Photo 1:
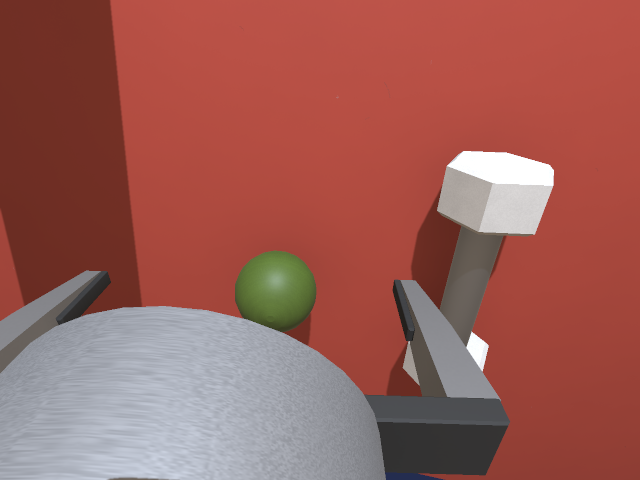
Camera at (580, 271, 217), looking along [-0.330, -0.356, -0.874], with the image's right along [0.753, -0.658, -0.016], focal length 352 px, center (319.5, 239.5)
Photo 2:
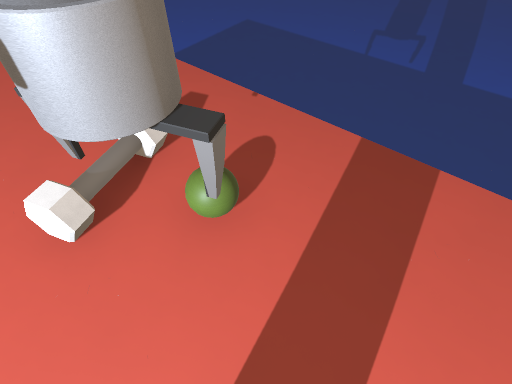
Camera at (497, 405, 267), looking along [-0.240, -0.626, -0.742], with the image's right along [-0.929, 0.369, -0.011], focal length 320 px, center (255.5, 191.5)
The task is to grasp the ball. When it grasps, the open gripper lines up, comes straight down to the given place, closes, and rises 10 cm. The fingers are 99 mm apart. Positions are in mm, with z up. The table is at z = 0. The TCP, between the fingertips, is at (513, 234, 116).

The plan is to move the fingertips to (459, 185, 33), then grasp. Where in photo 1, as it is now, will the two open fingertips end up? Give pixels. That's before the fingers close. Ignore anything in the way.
(196, 294) and (347, 298)

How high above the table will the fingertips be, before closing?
33 mm

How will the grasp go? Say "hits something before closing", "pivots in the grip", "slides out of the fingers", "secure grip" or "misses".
secure grip

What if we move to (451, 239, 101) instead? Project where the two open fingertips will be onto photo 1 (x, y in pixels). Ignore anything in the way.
(39, 324) and (263, 330)

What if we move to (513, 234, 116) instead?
(110, 275) and (392, 284)

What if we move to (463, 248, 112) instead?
(13, 316) and (264, 323)

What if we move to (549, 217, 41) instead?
(254, 177) and (444, 182)
